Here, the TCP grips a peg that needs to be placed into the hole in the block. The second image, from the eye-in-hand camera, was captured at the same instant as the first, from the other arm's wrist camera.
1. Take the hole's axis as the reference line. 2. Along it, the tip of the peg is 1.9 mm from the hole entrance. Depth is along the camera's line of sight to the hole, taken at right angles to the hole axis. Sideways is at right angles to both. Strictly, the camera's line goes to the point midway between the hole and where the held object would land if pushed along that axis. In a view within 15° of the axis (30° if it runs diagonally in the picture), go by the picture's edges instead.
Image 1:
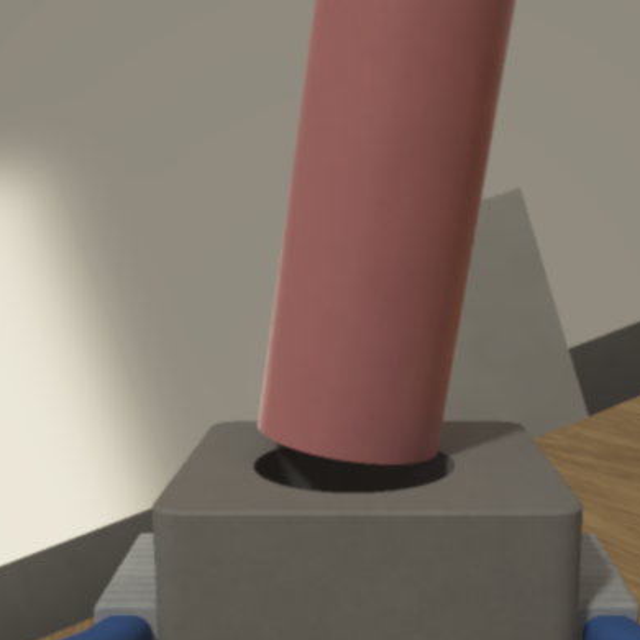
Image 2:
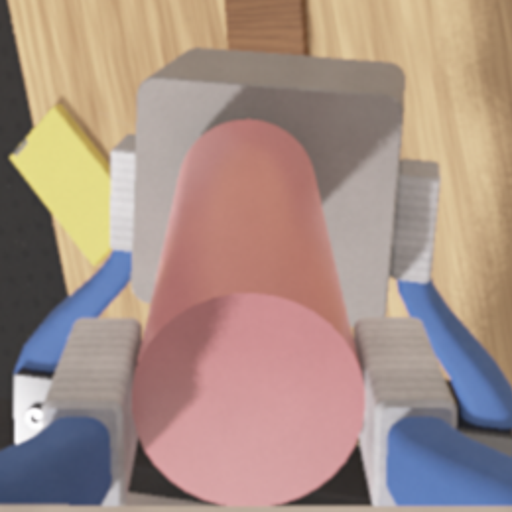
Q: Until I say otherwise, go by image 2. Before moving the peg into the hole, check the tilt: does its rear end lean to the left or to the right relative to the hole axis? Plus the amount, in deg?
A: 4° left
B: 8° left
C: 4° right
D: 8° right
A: D
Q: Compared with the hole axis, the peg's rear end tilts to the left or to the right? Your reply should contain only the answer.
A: Right
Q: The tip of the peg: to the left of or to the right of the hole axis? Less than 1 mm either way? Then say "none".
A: Left
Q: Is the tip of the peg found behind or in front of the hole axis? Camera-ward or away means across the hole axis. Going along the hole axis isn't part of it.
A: In front
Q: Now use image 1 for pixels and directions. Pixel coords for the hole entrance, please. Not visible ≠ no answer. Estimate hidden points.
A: [354, 463]
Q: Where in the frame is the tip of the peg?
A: [347, 436]
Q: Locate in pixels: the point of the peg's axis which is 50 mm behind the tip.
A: [412, 16]
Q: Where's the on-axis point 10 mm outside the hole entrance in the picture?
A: [354, 380]
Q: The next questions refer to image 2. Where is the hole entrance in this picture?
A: [251, 216]
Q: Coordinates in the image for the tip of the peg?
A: [246, 186]
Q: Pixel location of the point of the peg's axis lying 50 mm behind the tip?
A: [247, 301]
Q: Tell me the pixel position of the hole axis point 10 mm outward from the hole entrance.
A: [242, 234]
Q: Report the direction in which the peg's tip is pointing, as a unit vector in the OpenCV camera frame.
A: [0.02, -0.22, 0.97]
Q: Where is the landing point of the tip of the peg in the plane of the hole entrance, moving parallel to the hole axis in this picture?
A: [248, 183]
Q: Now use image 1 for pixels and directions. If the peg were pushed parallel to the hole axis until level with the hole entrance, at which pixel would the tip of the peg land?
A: [348, 450]
